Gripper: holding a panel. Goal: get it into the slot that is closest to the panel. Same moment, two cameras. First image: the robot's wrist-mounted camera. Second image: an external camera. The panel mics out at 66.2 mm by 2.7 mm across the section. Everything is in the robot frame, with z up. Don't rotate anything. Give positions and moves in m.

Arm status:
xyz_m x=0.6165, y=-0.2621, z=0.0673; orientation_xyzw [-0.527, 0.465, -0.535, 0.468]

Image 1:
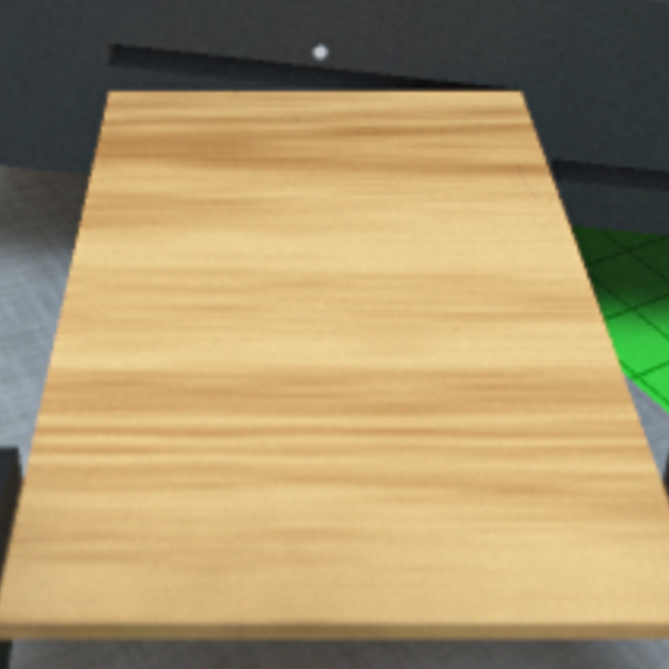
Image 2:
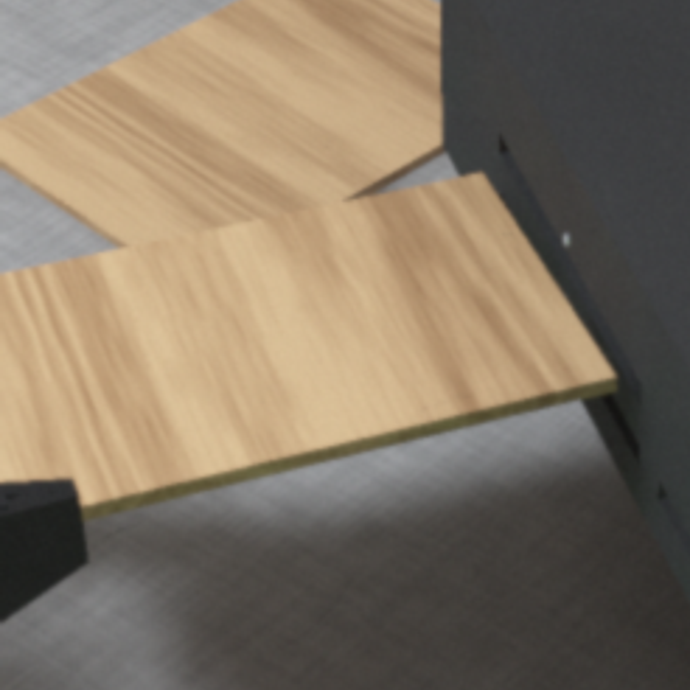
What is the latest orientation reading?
[-0.527, 0.465, -0.535, 0.468]
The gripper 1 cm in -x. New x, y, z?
x=0.6065, y=-0.2621, z=0.0673
